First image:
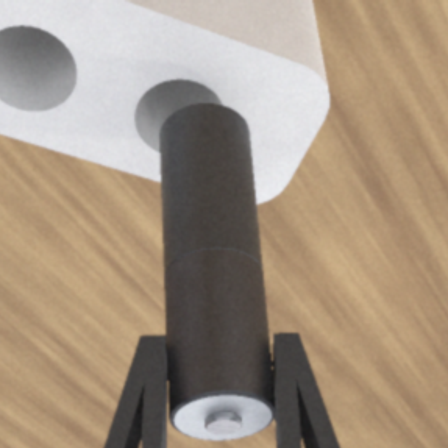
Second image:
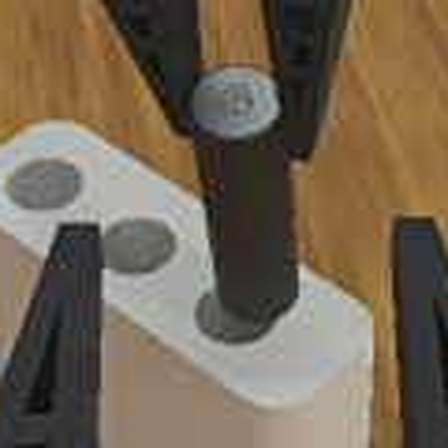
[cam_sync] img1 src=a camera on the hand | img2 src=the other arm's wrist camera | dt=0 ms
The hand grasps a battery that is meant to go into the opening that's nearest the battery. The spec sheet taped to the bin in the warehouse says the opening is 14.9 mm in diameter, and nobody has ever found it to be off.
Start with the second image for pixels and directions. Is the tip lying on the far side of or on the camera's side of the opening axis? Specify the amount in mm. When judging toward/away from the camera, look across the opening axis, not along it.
0.2 mm to the camera's side

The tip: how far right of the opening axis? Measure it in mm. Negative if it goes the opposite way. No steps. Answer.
4.0

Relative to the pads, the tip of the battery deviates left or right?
left

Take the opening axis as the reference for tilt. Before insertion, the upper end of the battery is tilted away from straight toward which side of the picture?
Left

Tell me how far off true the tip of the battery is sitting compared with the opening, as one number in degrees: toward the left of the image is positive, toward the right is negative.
-2.7°

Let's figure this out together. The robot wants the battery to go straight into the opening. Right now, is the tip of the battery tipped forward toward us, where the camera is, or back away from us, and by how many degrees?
Back away from us, 10.3 degrees.

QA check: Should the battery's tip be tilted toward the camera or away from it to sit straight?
The tip should be tilted 10.3° toward the camera.
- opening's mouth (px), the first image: (180,119)
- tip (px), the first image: (204,134)
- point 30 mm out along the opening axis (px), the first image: (181,245)
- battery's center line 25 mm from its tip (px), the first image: (213,264)
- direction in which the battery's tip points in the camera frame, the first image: [-0.06, -0.88, 0.47]
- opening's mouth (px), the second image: (236,312)
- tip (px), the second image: (258,289)
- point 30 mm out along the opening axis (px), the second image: (229,187)
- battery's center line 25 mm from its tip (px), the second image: (248,204)
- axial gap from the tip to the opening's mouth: 6.0 mm
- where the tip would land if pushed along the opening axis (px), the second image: (259,312)
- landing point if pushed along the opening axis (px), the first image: (203,112)

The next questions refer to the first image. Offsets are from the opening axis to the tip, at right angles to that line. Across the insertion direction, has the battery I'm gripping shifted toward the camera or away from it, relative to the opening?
It has shifted toward the camera.

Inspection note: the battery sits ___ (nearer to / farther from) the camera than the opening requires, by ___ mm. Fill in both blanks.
Nearer to, 1.3 mm

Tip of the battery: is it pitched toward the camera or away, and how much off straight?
Toward, 10.5°

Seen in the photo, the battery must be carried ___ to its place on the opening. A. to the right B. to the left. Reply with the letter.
B

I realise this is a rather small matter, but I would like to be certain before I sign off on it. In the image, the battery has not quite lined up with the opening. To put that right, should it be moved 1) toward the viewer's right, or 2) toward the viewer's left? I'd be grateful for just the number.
2
